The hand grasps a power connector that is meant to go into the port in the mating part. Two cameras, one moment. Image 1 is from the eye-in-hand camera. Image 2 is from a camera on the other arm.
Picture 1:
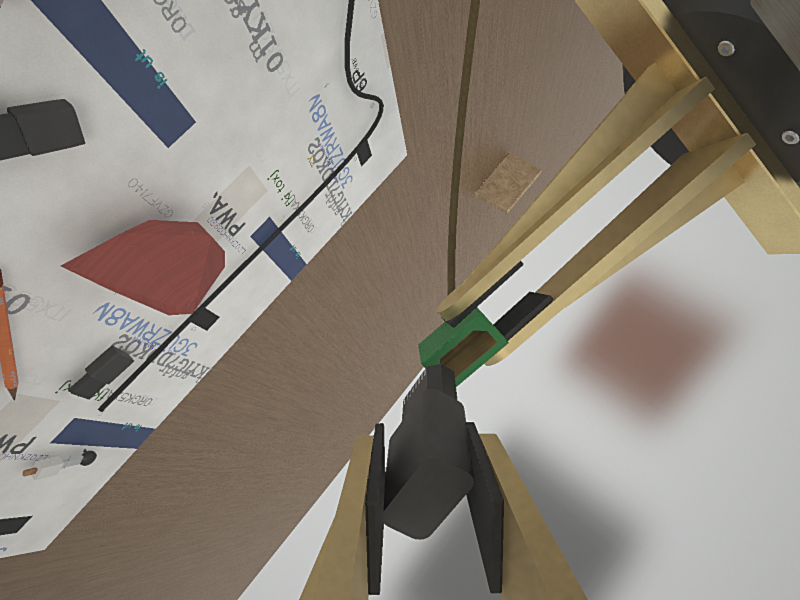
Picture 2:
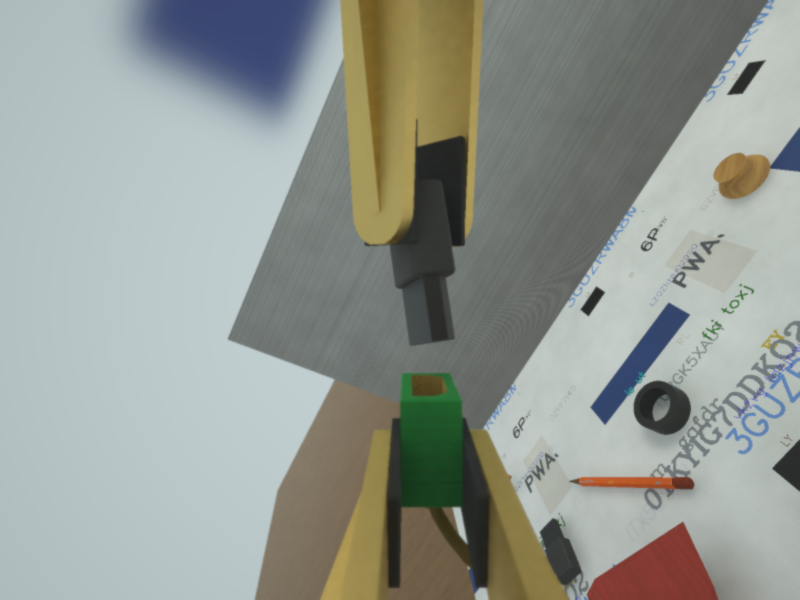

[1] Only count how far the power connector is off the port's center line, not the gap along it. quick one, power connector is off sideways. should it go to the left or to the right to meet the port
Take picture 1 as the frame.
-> to the right

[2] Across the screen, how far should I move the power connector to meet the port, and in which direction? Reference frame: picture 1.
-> 14.7 mm to the right

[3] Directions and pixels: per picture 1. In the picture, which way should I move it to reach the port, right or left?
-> right

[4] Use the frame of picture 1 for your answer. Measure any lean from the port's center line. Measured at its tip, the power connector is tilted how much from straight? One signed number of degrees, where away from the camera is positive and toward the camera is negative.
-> -11°

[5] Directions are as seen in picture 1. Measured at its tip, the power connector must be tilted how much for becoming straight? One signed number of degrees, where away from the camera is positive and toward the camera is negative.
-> +11°

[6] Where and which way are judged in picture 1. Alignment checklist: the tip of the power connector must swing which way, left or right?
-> left

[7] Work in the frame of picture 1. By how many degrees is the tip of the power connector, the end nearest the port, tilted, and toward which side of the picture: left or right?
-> 7° to the right

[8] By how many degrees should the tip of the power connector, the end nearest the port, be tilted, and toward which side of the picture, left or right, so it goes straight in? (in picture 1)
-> 7° to the left

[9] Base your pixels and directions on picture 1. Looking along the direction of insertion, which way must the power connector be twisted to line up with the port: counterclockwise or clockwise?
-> clockwise

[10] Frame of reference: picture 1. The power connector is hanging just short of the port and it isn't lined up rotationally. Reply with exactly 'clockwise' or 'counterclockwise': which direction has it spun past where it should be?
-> counterclockwise

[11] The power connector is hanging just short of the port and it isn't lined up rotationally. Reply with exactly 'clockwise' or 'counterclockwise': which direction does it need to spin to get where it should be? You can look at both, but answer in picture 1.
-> clockwise

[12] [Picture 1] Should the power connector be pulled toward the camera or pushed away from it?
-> pulled

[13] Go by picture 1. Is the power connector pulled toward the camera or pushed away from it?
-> pushed

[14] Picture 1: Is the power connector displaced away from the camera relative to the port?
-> Yes
